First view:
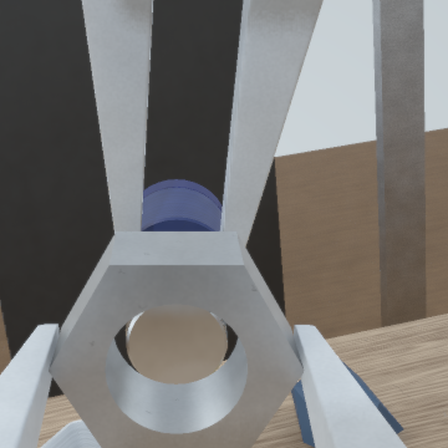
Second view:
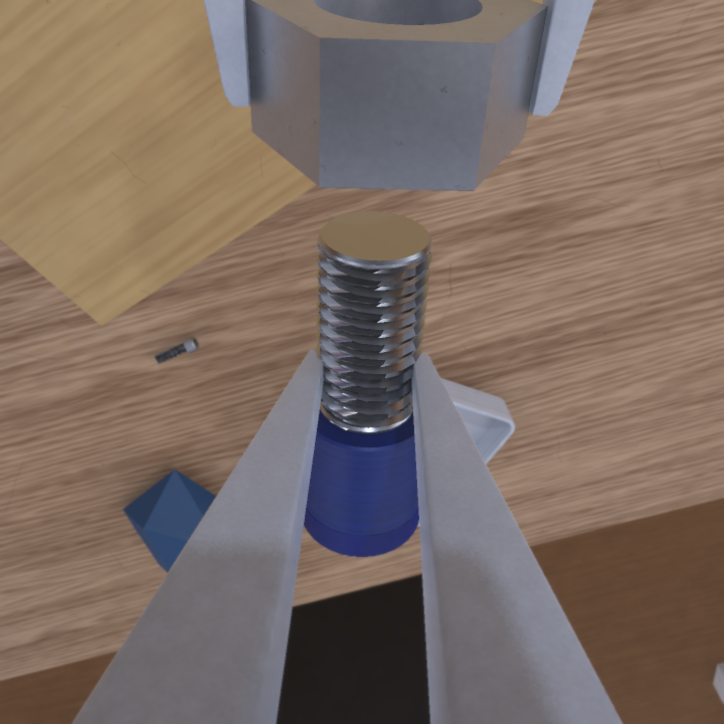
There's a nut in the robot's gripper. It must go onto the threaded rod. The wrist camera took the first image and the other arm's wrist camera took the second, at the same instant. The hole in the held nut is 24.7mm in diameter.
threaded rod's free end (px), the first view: [176, 344]
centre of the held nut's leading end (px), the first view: [176, 326]
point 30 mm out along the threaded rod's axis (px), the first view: [176, 410]
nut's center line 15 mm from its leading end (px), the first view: [176, 358]
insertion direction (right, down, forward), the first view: [0.01, -0.43, 0.90]
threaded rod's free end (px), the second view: [375, 234]
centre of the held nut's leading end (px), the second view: [389, 136]
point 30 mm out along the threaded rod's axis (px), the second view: [383, 81]
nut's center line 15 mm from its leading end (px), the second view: [395, 40]
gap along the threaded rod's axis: 26 mm
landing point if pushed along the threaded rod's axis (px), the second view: [380, 275]
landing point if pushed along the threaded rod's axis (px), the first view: [176, 277]

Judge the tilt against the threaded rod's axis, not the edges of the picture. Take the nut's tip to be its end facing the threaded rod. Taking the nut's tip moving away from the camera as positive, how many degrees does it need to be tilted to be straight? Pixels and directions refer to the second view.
-3°

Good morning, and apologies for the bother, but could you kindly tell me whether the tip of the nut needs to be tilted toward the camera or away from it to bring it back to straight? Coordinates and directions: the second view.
Toward

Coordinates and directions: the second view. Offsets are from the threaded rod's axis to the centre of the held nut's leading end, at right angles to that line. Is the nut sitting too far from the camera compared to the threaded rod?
No

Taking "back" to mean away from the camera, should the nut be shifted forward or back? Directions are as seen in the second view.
back

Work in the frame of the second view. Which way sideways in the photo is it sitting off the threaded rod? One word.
right
